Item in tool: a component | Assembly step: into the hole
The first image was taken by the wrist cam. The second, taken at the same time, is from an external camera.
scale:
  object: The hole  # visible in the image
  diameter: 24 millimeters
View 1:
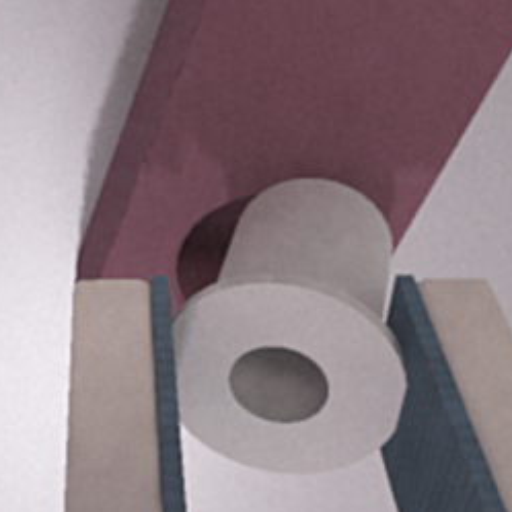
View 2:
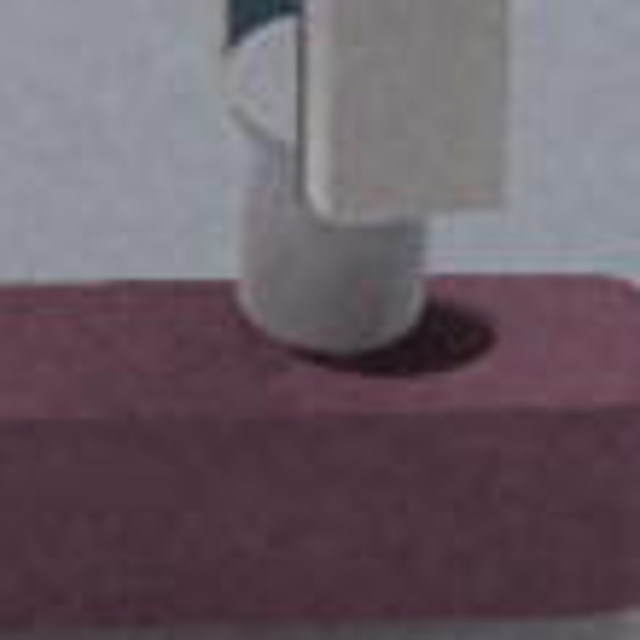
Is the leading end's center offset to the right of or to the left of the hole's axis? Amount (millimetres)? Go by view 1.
9 mm right

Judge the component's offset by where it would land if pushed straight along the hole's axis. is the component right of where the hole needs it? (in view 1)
yes

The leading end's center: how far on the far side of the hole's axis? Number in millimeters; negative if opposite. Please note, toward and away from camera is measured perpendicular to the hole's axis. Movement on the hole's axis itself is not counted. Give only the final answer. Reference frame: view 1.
-4

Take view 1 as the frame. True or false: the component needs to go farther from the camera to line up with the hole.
True

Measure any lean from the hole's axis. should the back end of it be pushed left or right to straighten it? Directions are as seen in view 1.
right

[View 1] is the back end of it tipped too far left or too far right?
left
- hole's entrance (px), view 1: [255, 270]
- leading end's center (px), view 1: [312, 247]
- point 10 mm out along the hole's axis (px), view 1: [263, 308]
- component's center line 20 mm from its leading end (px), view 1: [291, 331]
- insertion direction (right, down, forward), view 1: [-0.02, -0.63, 0.77]
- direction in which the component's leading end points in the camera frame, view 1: [0.26, -0.64, 0.73]
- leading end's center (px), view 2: [329, 293]
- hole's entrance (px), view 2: [395, 333]
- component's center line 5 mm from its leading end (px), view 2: [333, 260]
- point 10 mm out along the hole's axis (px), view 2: [394, 256]
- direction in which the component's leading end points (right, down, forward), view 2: [-0.14, 0.84, 0.52]
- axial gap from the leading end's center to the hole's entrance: 3 mm
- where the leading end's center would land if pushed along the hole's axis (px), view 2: [330, 318]
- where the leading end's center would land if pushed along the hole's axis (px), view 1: [308, 235]

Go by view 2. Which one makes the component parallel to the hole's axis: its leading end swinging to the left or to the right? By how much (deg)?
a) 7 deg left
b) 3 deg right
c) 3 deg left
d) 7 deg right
d

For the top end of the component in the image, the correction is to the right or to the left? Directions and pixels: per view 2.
left

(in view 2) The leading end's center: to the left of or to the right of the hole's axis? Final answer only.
left

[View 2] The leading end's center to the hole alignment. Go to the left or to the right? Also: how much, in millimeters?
8 mm right
